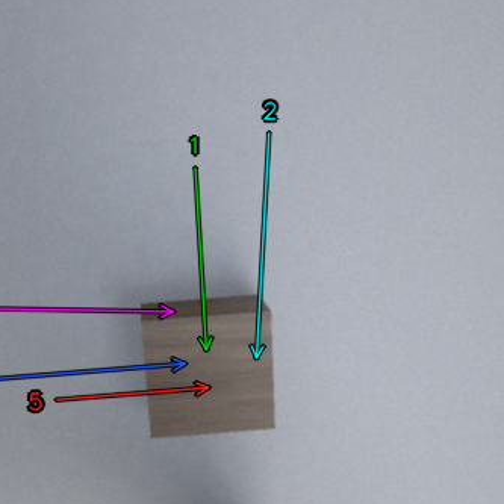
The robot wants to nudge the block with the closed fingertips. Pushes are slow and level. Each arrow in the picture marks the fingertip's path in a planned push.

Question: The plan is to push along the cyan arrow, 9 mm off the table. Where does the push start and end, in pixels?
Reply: From (269, 132) to (256, 358)

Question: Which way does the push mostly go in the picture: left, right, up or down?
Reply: down

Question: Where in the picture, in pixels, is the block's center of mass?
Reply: (206, 364)

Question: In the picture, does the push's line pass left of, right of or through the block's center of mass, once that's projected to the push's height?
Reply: Right of it

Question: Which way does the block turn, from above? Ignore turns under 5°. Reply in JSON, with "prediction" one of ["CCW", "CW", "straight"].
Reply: {"prediction": "CW"}
